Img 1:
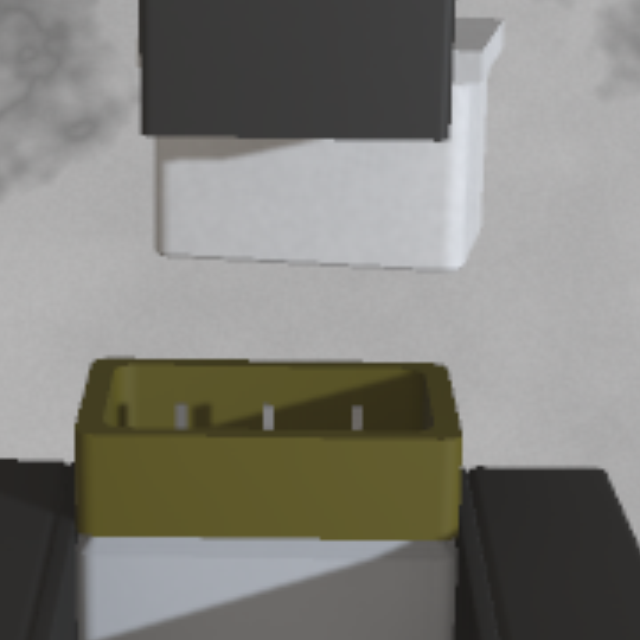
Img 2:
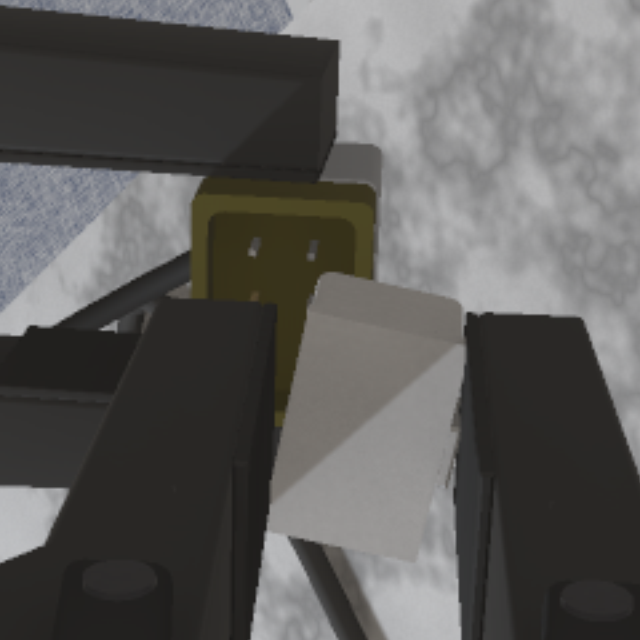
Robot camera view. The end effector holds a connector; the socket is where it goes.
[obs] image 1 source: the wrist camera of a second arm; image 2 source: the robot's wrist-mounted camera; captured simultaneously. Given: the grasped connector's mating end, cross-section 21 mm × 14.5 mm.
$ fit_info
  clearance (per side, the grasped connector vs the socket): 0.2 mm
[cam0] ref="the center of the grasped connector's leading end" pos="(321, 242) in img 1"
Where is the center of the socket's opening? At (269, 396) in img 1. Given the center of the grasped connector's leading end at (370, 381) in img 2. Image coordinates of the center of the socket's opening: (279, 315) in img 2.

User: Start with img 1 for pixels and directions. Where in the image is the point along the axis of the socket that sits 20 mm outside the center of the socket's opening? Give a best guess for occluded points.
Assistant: (273, 94)

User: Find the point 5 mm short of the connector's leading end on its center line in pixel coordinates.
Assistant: (322, 169)

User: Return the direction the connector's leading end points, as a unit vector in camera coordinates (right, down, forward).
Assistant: [-0.02, 0.92, 0.38]

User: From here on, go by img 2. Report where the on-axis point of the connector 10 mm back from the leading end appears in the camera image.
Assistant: (365, 421)

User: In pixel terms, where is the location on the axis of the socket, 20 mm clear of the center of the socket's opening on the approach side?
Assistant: (260, 388)

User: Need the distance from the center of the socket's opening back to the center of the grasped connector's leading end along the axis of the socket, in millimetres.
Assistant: 8.3 mm

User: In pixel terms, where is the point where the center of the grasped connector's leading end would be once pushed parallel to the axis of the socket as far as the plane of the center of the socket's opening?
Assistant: (374, 352)

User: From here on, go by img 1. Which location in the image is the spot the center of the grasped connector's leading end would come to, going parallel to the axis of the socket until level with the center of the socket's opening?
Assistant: (318, 358)

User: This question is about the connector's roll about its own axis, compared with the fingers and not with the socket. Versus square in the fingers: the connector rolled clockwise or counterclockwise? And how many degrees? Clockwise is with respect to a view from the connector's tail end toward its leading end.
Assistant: Clockwise, 10 degrees

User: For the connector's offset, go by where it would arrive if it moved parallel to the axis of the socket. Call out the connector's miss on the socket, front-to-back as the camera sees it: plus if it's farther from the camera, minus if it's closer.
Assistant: +9.9 mm

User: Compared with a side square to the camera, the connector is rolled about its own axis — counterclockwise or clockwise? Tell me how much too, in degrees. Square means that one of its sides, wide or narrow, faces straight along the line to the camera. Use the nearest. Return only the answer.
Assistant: Clockwise, 9 degrees

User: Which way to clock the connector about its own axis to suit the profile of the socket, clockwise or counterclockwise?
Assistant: Counterclockwise

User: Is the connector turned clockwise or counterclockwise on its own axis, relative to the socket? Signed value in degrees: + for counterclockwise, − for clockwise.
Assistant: -10

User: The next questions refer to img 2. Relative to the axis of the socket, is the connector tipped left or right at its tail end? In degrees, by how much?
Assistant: 0 degrees

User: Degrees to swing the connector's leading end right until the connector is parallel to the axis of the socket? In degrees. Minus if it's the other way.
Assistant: 0

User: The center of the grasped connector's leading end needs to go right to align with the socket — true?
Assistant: No

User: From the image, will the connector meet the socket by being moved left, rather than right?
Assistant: Yes
